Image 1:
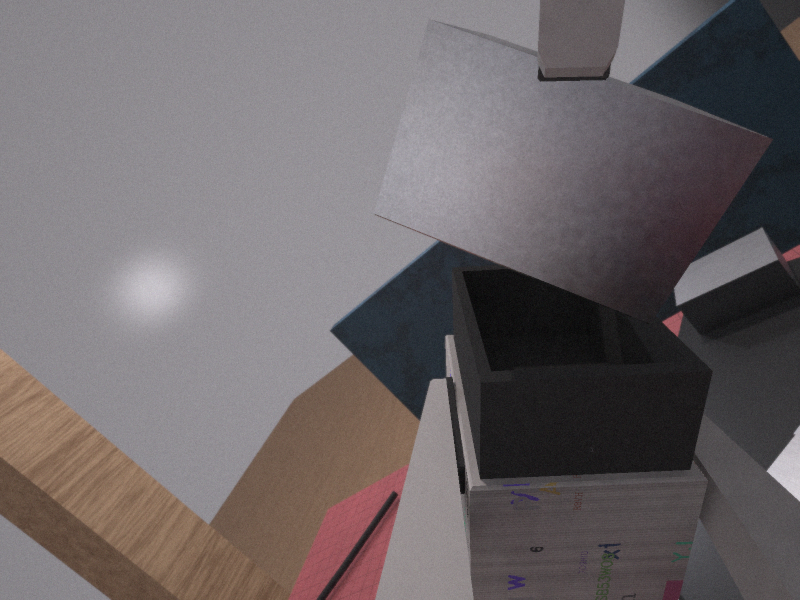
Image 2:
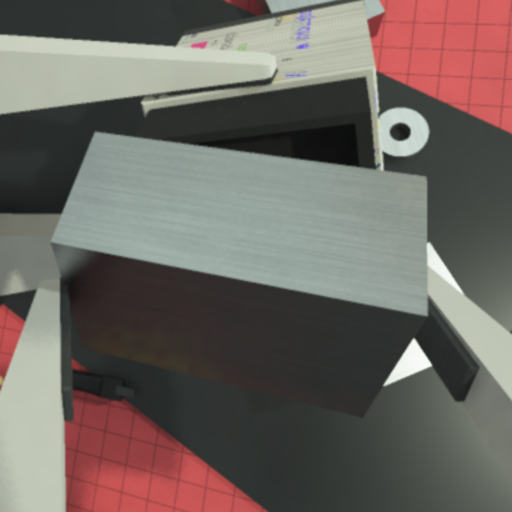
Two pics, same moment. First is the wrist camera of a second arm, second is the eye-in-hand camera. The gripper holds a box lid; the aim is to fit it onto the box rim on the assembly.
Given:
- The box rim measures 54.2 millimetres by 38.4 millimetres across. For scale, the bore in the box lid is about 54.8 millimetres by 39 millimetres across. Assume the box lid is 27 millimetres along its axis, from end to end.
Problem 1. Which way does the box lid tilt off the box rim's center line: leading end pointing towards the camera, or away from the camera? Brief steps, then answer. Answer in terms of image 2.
Leading end at (240, 220)
20 mm back along its center line: (223, 301)
If it were straight, that would be at (228, 277)
The difference has a component of 29.5 px away from the camera
At about 4.1 px/mm, that's 29.5 / 4.1 = 7.2 mm
Its back end leans asin(7.2 / 20) = 21° that way, so its leading end points towards the camera
So: Towards
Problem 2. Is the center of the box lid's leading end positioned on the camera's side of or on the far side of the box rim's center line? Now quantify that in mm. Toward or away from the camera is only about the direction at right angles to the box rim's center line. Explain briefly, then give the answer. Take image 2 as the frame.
Image 2: leading end at (240, 220), box rim at (254, 199)
Image 1: leading end at (521, 213), box rim at (551, 307)
Let g be the gap along the axis, d the offset away from image 2's camera, and s the offset to the right in image 2
s ≈ -2.1 mm
In image 2 it looks 4.8 mm out along the axis: 0.51 g + 0.86 d + 0.01 s = 4.8
In image 1 it looks 18.2 mm out along the axis: 0.9 g - 0.01 d + 0.43 s = 18.2
Solving: g = 21.1 mm, d = -6.9 mm
So: 6.9 mm to the camera's side
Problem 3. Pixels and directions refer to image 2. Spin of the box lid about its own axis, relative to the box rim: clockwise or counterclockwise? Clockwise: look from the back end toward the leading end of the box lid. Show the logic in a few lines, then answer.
Across its leading end, its midline runs from (106, 197) to (393, 245)
Matched to the box rim, that would run from (114, 219) to (398, 221)
So it's rolled about 16° clockwise
So: Clockwise
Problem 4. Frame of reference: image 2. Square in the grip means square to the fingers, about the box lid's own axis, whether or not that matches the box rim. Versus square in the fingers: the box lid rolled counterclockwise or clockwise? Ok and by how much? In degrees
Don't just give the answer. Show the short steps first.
Across its leading end, its midline runs from (106, 197) to (393, 245)
Square in the fingers, that would run from (105, 188) to (388, 254)
So it's rolled about 6° counterclockwise
So: 6 degrees counterclockwise
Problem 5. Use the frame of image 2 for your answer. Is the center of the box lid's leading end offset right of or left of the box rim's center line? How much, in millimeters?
2.1 mm left
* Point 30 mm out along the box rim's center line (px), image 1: (561, 165)
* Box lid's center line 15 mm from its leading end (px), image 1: (553, 139)
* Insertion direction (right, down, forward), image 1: [0.06, 0.91, 0.41]
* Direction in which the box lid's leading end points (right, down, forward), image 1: [-0.29, 0.82, 0.49]
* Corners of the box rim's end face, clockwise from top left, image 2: (130, 142), (371, 111), (383, 259), (163, 267)
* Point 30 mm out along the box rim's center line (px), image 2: (240, 273)
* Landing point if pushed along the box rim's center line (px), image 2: (249, 173)
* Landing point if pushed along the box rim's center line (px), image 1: (517, 308)
